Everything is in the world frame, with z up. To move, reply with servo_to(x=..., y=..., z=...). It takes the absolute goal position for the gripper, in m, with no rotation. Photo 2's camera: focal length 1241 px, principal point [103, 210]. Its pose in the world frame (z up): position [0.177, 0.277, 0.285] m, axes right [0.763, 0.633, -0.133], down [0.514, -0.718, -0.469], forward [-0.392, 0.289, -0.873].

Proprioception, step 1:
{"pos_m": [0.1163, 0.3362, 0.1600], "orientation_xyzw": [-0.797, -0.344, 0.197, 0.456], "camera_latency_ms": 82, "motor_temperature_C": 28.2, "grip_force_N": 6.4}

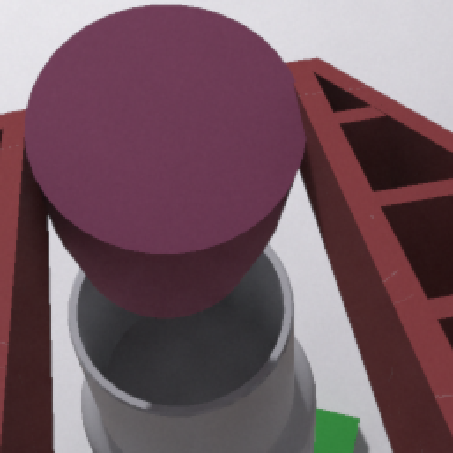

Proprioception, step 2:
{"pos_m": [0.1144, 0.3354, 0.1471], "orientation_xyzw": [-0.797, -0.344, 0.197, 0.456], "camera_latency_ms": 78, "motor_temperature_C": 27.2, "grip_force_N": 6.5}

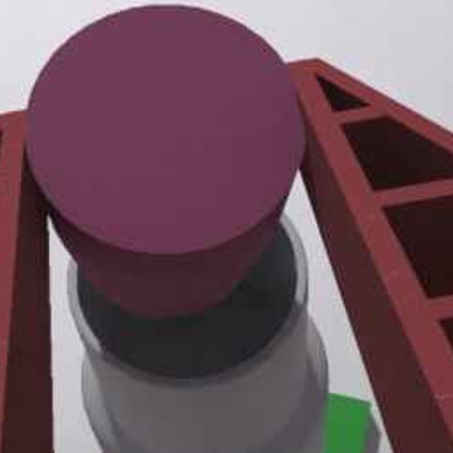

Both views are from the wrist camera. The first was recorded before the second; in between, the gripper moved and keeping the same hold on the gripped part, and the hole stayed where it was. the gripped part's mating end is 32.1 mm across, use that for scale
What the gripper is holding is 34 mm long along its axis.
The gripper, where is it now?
[0.1144, 0.3354, 0.1471]
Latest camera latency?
78 ms
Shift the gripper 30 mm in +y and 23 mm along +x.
servo_to(x=0.1374, y=0.3654, z=0.1471)
